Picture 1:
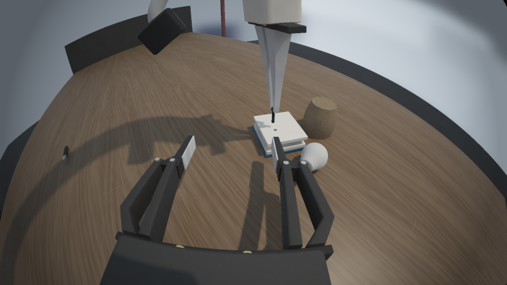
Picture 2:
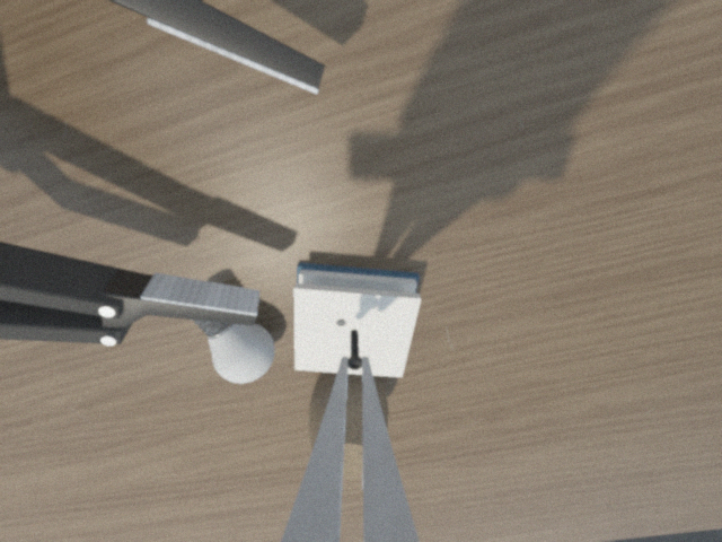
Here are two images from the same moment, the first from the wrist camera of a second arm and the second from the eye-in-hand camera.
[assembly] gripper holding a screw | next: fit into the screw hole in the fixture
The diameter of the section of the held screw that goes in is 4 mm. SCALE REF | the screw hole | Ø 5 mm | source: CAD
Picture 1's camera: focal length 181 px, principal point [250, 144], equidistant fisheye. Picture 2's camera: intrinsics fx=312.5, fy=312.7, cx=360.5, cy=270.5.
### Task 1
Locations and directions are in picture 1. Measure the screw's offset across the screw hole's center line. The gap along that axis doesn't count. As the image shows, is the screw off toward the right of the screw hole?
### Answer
No
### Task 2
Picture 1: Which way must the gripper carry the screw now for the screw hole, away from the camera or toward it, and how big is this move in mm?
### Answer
Toward the camera, 5.4 mm.
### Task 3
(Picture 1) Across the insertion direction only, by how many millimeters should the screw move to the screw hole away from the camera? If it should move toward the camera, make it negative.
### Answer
-5.4 mm
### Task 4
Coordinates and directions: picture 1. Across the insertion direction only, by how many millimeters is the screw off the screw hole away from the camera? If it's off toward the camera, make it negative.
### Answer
+5.4 mm
